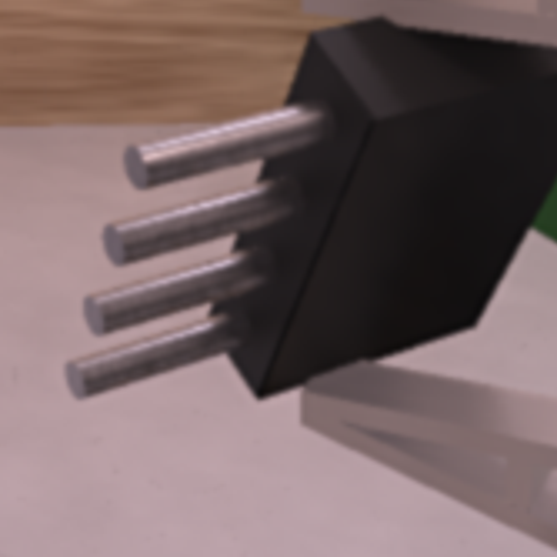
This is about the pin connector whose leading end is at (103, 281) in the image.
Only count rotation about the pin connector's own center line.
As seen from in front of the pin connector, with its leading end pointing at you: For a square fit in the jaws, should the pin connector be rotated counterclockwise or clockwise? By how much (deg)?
27.2° counterclockwise
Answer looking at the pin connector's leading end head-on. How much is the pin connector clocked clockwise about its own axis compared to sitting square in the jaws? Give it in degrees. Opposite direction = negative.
27.2
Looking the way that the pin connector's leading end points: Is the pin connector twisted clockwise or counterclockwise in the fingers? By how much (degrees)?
27.2° counterclockwise
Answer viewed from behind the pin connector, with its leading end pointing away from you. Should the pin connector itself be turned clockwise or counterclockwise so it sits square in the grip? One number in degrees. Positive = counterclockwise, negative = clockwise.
-27.2
